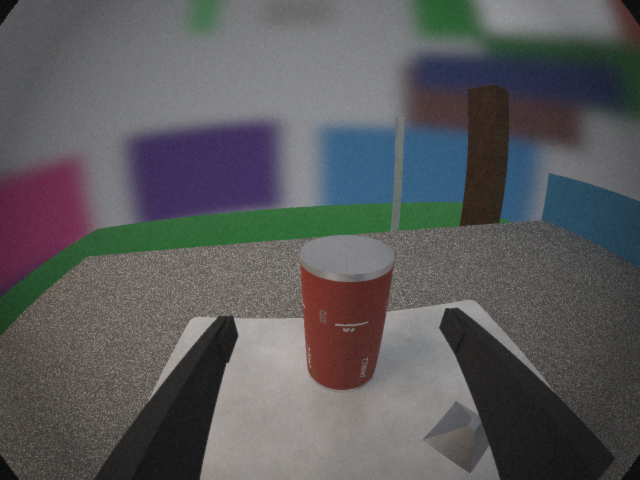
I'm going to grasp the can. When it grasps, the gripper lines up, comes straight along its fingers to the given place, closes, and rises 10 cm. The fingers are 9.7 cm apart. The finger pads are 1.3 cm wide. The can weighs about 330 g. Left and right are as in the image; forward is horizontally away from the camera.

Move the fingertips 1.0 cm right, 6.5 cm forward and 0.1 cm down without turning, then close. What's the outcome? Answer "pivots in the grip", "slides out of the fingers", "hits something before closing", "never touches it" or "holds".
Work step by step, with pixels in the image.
Open fingertips: (278, 264) and (415, 261)
Their height above the table: 11.6 cm
Way in: clear.
The fingers overlap it by 2.6 cm from their tips.
Width at the pads: 6.3 cm
Once gripped, the pads press on it about 15° from head-on.
Weight: about 330 g
Center of mass: (344, 319)
The pads can hold that.
Answer: holds

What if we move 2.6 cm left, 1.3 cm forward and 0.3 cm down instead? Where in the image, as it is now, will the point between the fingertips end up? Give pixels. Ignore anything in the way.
(287, 313)

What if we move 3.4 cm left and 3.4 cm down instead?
(277, 372)
